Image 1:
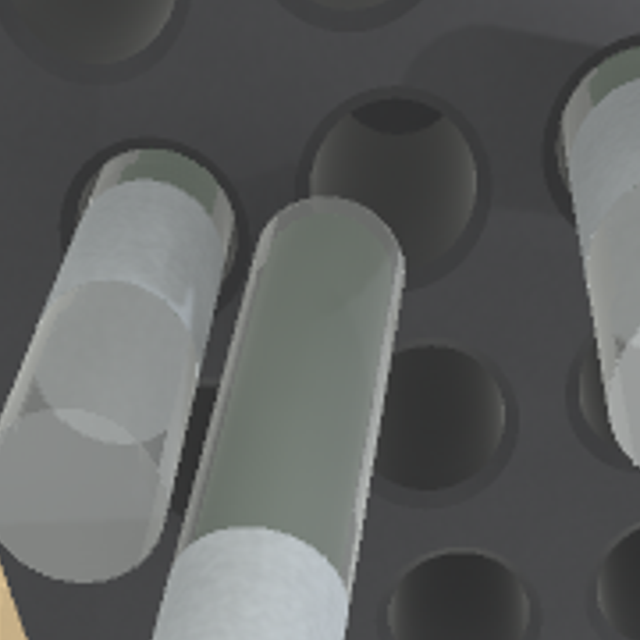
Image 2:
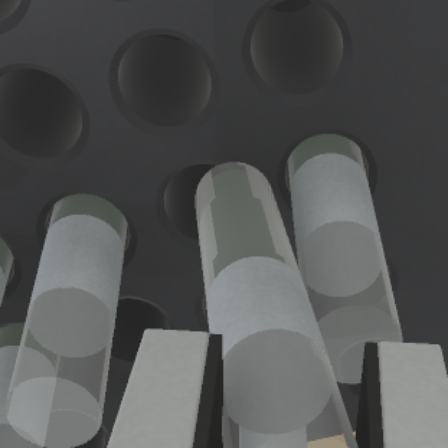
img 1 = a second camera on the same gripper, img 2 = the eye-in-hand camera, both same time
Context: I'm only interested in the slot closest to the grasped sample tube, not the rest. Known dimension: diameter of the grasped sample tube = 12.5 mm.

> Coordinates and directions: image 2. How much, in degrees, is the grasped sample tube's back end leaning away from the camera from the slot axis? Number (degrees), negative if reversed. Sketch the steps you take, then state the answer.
If it were straight, the grasped sample tube would be seen about 28° from end-on
It's seen about 18° from end-on
Its back end leans 28 - 18 = 10° towards the camera, so its leading end points away from the camera
Answer: -10
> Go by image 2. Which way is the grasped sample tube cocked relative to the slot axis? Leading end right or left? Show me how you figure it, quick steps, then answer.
Leading end at (234, 200)
50 mm back along its center line: (263, 331)
If it were straight, that would be at (238, 396)
The difference has a component of 23.6 px right
At about 8.34 px/mm, that's 23.6 / 8.34 = 2.8 mm
Its back end leans asin(2.8 / 50) = 3° that way, so its leading end points left
Answer: Left
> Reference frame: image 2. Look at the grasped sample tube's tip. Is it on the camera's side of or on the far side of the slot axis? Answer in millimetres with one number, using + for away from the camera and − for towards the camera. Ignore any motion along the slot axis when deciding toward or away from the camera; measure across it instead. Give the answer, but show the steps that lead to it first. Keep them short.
Image 2: leading end at (234, 200), slot at (206, 207)
Image 1: leading end at (330, 263), slot at (392, 193)
Let g be the gap along the axis, d the offset away from image 2's camera, and s the offset to the right in image 2
s ≈ 4.5 mm
In image 2 it looks -1.4 mm out along the axis: 0.47 g + 0.88 d - 0.02 s = -1.4
In image 1 it looks 5.4 mm out along the axis: 0.32 g - 0.95 d - 0.08 s = 5.4
Solving: g = 5.3 mm, d = -4.3 mm
Answer: -4.3
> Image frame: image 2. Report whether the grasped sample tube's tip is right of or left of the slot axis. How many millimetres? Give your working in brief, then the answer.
Leading end at (234, 200), slot at (206, 207)
Gap along the axis ≈ 5.3 mm
Pushed straight in, it lands at (233, 184)
Its miss has a component of 27.8 px right
Scale that way ≈ 6.14 px/mm
Offset = 27.8 / 6.14 = 4.5 mm
Answer: Right, 4.5 mm
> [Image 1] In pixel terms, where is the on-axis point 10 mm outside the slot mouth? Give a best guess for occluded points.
(390, 237)
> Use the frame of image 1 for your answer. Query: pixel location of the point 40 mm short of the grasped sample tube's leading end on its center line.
(262, 580)
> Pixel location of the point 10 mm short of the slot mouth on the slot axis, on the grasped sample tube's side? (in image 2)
(205, 238)
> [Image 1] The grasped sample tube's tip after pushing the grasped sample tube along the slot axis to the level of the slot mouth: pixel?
(333, 239)
